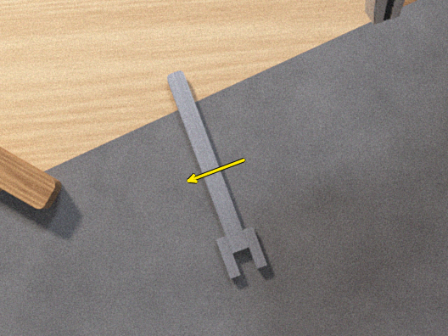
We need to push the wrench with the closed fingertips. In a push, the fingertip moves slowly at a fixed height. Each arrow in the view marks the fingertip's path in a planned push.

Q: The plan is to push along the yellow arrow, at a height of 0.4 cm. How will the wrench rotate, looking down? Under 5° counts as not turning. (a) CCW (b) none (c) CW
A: a
